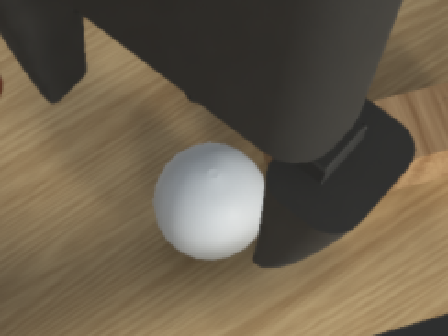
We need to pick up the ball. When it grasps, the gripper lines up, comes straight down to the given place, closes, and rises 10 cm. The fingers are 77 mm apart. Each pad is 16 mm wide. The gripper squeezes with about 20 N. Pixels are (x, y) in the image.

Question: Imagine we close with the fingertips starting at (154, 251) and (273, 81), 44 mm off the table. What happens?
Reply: The fingers miss it, and close on air.
